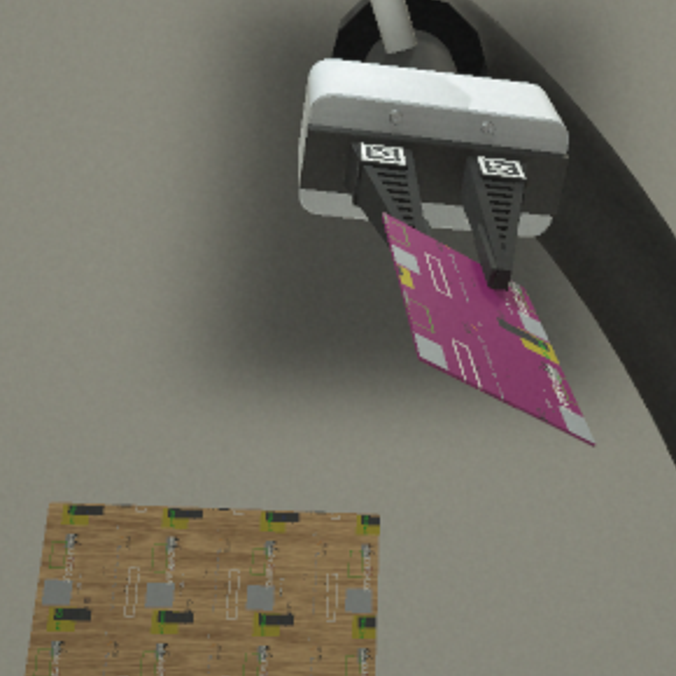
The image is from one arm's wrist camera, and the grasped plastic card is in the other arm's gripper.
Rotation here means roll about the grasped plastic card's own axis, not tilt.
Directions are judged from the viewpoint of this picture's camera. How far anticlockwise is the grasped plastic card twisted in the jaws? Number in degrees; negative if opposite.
-24
